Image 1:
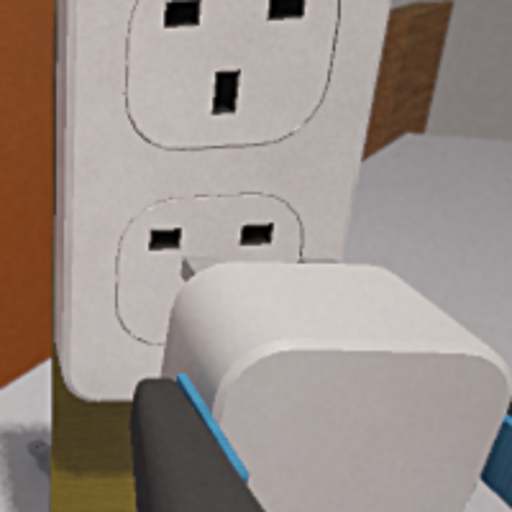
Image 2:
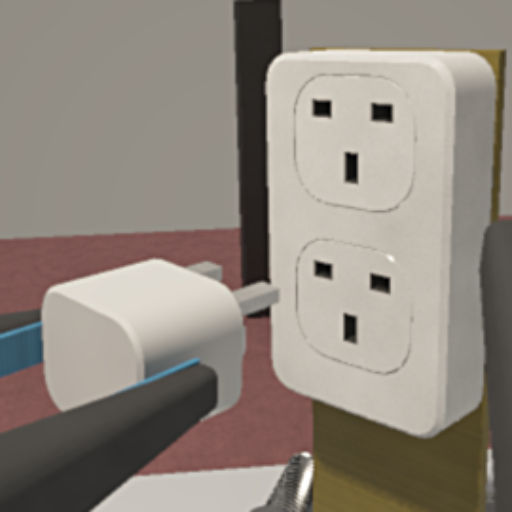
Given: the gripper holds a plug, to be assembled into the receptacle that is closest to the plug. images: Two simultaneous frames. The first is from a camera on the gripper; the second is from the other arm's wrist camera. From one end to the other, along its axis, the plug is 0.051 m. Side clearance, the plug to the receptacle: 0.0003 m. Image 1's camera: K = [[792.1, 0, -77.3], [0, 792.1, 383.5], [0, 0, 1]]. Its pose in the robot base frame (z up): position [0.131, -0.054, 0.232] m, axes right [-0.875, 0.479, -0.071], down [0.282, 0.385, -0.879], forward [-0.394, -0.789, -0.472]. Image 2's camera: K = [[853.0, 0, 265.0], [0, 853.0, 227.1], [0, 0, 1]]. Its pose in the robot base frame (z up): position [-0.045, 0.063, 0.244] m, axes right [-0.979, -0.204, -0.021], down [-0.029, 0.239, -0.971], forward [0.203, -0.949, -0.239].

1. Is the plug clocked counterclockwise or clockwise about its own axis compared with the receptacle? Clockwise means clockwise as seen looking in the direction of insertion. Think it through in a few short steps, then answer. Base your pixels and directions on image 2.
Across its tip, its midline runs from (241, 351) to (243, 273)
Matched to the receptacle, that would run from (243, 352) to (240, 273)
So it's rolled about 4° clockwise
Answer: Clockwise
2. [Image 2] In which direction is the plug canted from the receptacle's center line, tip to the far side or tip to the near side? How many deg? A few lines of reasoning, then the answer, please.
If it were straight, the plug would be seen about 48° from end-on
It's seen about 49° from end-on
Its tail end leans 49 - 48 = 1° to the far side, so its tip points to the near side
Answer: 1° to the near side
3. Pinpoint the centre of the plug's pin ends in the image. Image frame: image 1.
(245, 311)
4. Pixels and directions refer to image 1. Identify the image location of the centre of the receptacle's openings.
(206, 273)
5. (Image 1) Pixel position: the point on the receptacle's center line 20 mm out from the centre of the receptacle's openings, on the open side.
(230, 304)
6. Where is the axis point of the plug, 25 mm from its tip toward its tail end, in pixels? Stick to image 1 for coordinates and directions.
(288, 368)
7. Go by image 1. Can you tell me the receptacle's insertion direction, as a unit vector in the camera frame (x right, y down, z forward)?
[0.05, -0.48, 0.88]
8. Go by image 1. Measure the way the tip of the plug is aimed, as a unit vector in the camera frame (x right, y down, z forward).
[0.06, -0.48, 0.88]
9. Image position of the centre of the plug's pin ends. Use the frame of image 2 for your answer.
(242, 313)
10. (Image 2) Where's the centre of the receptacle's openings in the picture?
(350, 305)
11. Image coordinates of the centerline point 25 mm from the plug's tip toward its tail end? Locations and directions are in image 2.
(172, 338)
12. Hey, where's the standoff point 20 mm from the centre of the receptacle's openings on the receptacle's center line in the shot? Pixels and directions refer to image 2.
(308, 323)
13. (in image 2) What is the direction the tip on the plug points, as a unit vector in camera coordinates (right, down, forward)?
[0.70, -0.19, 0.69]
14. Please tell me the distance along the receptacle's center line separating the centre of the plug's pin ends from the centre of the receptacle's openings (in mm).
42.9
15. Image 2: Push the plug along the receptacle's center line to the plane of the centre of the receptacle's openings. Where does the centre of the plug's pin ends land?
(339, 277)
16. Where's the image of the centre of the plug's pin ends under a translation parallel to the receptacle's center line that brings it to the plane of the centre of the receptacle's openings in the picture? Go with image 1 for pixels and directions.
(191, 242)
